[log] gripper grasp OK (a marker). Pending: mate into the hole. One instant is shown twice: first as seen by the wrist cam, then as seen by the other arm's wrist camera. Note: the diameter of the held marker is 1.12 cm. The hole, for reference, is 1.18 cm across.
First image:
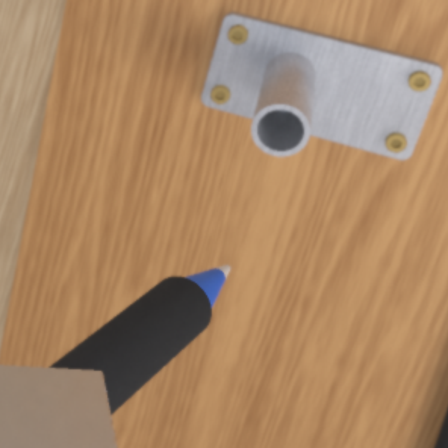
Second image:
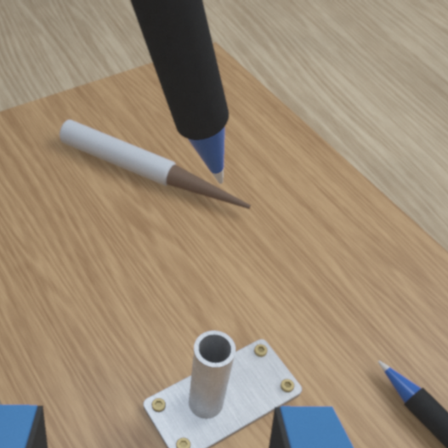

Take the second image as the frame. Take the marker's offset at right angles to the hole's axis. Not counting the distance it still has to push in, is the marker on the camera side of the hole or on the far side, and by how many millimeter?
On the camera side, 2.4 mm.

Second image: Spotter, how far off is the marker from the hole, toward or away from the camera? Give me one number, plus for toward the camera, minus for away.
+2.4 mm

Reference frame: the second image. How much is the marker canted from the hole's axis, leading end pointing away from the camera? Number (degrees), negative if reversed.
9.9

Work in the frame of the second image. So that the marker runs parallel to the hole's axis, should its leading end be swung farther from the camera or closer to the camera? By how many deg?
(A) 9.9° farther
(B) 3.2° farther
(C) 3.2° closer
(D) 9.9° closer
D

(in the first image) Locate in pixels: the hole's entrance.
(280,130)

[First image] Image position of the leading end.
(227,267)

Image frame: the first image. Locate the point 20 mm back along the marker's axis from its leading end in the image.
(183,304)

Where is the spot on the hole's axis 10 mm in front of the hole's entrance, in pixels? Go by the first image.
(277,144)

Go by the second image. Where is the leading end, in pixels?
(220,181)

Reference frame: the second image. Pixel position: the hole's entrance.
(214,348)

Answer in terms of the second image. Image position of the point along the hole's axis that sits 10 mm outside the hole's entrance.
(217,333)

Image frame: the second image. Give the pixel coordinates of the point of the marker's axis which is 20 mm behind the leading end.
(202,120)

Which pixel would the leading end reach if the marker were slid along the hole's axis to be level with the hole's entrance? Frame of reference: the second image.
(199,352)

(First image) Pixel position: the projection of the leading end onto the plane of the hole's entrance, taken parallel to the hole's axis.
(261,120)
